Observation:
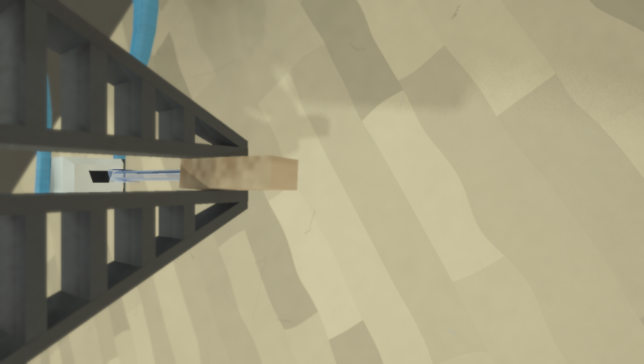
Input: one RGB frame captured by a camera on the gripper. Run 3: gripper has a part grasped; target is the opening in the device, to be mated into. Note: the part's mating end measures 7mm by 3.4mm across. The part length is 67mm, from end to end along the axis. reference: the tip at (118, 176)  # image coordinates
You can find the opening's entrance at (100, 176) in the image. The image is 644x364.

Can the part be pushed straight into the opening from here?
No. Turn the part 3.7 deg anticlockwise, as seen from its rear end. Shift the part 1 mm further from the camera. Then slide it straight in.

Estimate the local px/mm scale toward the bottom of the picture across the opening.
3.1

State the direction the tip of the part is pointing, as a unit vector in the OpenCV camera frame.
[-0.80, 0.00, 0.59]

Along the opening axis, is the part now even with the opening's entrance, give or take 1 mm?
no

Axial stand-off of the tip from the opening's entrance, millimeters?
14 mm

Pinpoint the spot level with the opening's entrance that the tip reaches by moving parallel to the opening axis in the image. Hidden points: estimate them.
(96, 176)

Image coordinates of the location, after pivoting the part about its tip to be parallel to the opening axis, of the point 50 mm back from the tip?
(224, 174)
